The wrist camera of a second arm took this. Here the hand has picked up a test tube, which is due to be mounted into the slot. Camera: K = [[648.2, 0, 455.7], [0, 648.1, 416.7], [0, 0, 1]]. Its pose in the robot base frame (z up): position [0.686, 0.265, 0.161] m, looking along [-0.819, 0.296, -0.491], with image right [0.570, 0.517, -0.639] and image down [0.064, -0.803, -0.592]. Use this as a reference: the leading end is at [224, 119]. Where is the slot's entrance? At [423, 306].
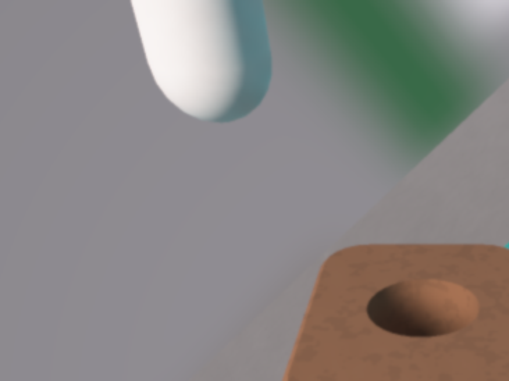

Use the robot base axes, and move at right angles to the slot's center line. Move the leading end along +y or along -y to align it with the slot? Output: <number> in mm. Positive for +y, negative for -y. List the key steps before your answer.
Move right ≈ 21.5 mm, along [0.43, 0.65, -0.63]
Move farther from the camera ≈ -1.8 mm, along [-0.77, 0.63, 0.13]
y: 21.5 × 0.65 + -1.8 × 0.63 = 12.8 mm
Final answer: 12.8
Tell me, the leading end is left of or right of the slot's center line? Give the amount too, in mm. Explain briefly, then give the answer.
Leading end at [224, 119], slot at [423, 306]
Gap along the axis ≈ 25.4 mm
Pushed straight in, it lands at [266, 315]
Its miss has a component of 156.2 px left
Scale that way ≈ 7.27 px/mm
Offset = 156.2 / 7.27 = 21.5 mm
Final answer: left, 21.5 mm
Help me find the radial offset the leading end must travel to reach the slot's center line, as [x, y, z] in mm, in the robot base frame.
[10.6, 12.8, -13.7]
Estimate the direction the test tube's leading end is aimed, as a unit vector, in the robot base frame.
[-0.48, -0.42, -0.77]
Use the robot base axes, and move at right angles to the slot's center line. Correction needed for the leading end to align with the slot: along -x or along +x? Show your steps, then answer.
Move right ≈ 21.5 mm, along [0.43, 0.65, -0.63]
Move farther from the camera ≈ -1.8 mm, along [-0.77, 0.63, 0.13]
x: 21.5 × 0.43 + -1.8 × -0.77 = 10.6 mm
Final answer: +x
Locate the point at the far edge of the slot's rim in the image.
[415, 279]
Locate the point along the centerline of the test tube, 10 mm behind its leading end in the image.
[202, 16]
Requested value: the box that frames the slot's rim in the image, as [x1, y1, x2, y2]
[366, 279, 479, 337]
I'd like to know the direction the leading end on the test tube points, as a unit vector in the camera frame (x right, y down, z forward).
[0.00, 0.77, 0.64]
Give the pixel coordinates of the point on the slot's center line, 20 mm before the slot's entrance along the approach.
[417, 161]
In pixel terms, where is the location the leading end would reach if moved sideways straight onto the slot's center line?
[416, 113]
